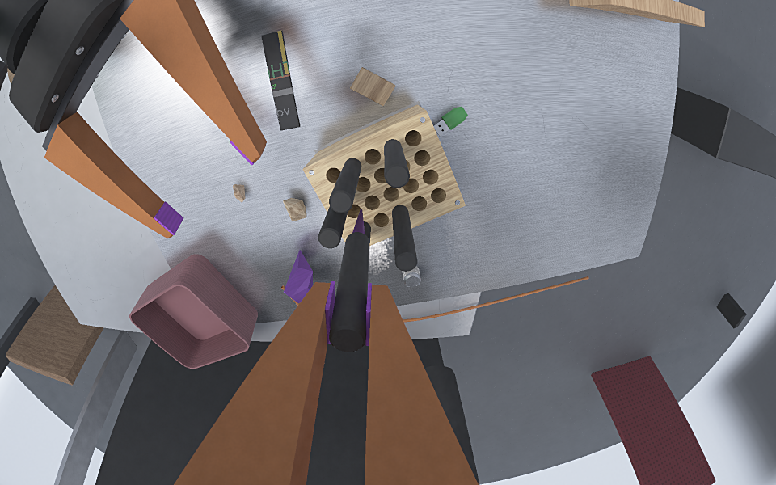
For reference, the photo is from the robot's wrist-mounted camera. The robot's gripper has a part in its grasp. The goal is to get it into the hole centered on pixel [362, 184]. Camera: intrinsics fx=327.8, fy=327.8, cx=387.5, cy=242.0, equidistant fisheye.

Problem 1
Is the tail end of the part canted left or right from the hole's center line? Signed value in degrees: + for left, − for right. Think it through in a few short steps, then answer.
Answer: Leading end at (361, 210)
50 mm back along its center line: (357, 242)
If it were straight, that would be at (356, 244)
The difference has a component of 1.1 px right
At about 1.79 px/mm, that's 1.1 / 1.79 = 0.6 mm
Its tail end leans asin(0.6 / 50) = 1° that way, so its leading end points left
Answer: -1
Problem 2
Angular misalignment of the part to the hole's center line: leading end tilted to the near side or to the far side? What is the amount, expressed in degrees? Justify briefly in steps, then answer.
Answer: Leading end at (361, 210)
50 mm back along its center line: (357, 242)
If it were straight, that would be at (356, 244)
The difference has a component of 1.9 px to the near side
At about 1.58 px/mm, that's 1.9 / 1.58 = 1.2 mm
Its tail end leans asin(1.2 / 50) = 1° that way, so its leading end points to the far side
Answer: far side, 1 deg
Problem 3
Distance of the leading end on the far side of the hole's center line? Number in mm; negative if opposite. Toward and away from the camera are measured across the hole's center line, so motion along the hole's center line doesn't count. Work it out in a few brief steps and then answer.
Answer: Leading end at (361, 210), hole at (362, 184)
Gap along the axis ≈ 33.4 mm
Pushed straight in, it lands at (363, 194)
Its miss has a component of 9.5 px to the far side
Scale that way ≈ 1.2 px/mm
Offset = 9.5 / 1.2 = 7.9 mm
Answer: 7.9
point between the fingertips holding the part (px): (351, 299)
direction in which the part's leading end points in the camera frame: [-0.03, -0.45, 0.89]
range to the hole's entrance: 25.7 cm
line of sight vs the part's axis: 21 deg
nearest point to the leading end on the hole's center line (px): (360, 199)
